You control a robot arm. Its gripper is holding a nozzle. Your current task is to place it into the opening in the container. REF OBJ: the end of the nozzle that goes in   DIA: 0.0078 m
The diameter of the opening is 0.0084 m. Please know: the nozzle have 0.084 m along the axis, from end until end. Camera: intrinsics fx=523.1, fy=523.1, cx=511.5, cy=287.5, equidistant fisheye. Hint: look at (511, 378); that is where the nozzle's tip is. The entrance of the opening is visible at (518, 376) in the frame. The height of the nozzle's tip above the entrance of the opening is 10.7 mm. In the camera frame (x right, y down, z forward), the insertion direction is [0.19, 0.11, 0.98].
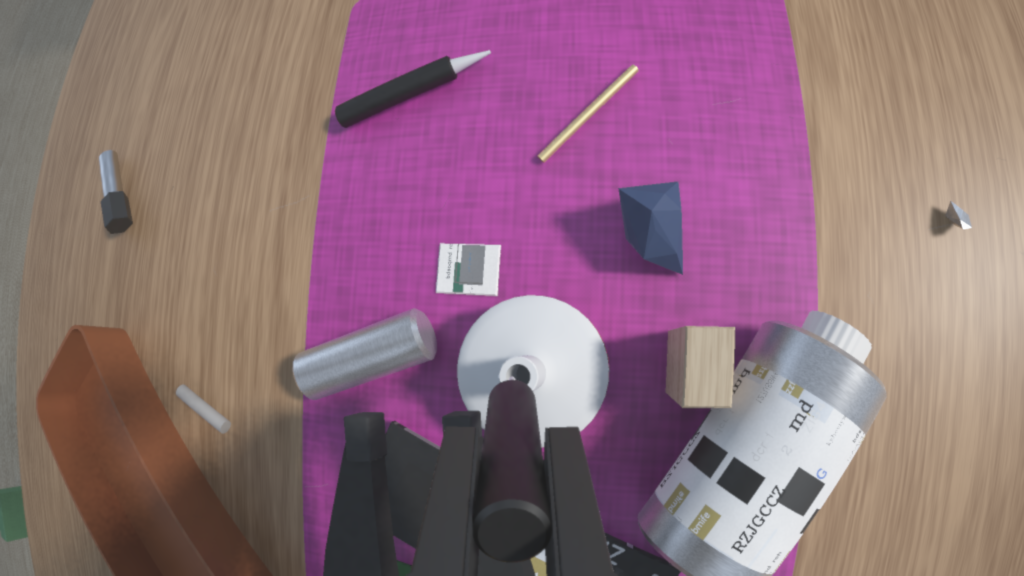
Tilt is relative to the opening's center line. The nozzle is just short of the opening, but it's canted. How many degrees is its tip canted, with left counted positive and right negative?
+11°

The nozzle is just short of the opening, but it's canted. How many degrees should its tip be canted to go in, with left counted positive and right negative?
-11°

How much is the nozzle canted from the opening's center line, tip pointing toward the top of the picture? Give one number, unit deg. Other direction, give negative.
14

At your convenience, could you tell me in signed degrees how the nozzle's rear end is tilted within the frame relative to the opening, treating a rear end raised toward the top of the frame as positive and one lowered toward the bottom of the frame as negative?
-14°
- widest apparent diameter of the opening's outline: 25 px
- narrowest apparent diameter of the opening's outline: 24 px
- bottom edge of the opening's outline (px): (518, 388)
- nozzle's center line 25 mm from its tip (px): (511, 407)
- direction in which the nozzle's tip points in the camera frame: [0.00, -0.14, 0.99]
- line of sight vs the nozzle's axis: 18°
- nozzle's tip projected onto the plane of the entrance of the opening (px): (518, 376)
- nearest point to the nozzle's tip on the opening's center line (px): (512, 378)
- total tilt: 18°
